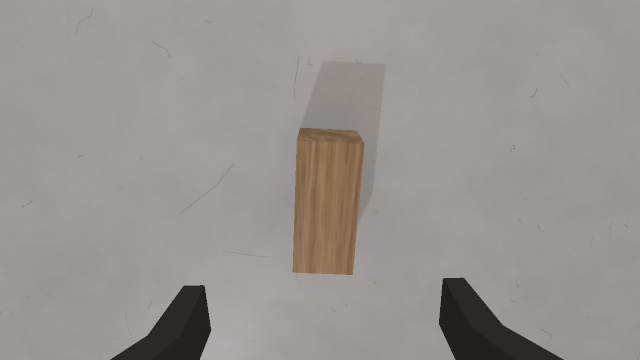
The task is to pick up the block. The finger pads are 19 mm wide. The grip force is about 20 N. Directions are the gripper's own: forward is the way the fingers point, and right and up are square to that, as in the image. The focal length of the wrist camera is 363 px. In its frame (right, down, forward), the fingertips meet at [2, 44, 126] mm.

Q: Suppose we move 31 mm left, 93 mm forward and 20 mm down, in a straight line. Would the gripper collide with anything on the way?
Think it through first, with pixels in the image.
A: Path of the gripper's tip: [324, 305] to [270, 236]
Height above the table: 126 mm to 33 mm
After 94 mm, a finger hits the block at [353, 250].
Answer: Yes.

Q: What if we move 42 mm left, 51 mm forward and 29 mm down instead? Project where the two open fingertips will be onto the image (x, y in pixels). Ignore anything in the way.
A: [161, 294] and [321, 289]

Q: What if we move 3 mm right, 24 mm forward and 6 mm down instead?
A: [234, 284] and [428, 278]

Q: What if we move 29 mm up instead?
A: [196, 233] and [447, 225]

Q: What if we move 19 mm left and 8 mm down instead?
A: [156, 329] and [384, 322]

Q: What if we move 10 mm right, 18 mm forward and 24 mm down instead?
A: [252, 327] and [447, 322]

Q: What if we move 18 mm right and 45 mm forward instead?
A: [273, 244] and [446, 239]
